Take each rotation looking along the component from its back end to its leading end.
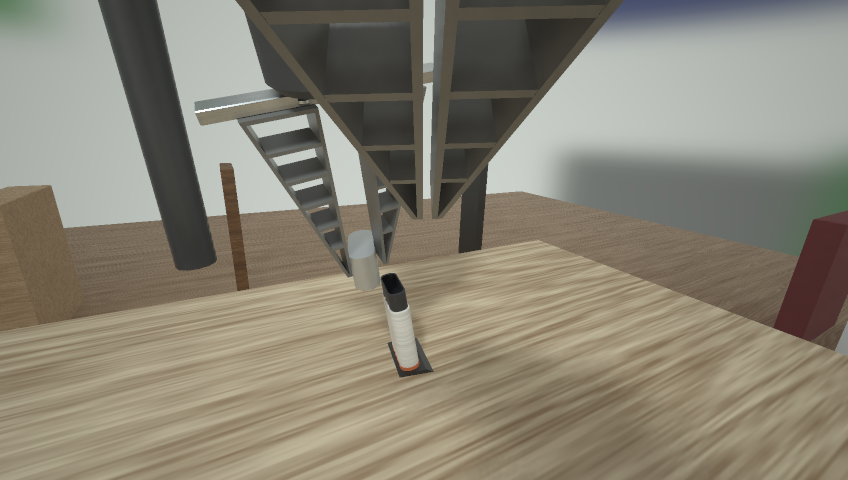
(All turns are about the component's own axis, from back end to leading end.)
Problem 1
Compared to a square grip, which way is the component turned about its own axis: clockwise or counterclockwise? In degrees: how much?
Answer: clockwise, 16.4 deg

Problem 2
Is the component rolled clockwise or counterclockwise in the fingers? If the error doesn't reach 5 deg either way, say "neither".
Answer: clockwise
